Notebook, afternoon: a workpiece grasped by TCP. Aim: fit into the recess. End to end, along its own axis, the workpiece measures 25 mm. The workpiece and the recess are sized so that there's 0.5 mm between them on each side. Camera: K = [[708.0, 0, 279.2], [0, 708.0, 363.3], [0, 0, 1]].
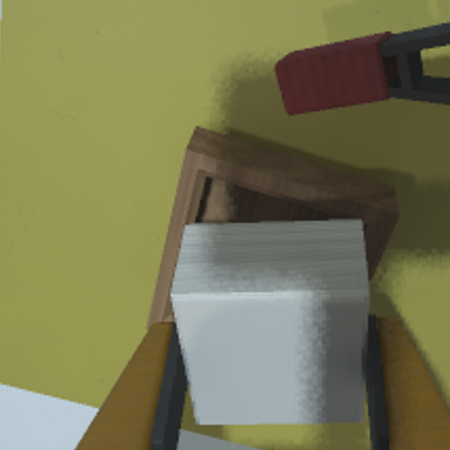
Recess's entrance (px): [264, 275]
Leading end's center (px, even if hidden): [277, 289]
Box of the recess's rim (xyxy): [170, 179, 368, 357]
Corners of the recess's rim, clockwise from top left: [204, 179], [368, 229], [315, 357], [170, 318]
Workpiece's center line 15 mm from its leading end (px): [275, 333]
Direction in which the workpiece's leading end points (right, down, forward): [0.02, -0.70, 0.72]
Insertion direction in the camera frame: [0.05, -0.60, 0.80]
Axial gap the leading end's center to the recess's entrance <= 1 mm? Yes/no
No
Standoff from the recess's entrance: 7 mm
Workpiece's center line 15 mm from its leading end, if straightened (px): [273, 326]
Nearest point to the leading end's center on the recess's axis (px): [262, 291]
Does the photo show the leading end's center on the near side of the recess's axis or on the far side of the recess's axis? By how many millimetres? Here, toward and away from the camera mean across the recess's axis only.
1 mm to the near side
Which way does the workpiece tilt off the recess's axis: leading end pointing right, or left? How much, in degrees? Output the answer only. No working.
2° left
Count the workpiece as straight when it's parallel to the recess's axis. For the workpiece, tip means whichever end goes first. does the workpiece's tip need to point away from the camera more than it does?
yes
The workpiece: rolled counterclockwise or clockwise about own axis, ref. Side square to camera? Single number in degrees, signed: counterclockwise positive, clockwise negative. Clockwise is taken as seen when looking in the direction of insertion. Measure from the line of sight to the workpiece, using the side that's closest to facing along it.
5
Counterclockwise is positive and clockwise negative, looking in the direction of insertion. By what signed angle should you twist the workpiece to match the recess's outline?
-19°
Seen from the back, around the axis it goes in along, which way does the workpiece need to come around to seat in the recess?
Clockwise
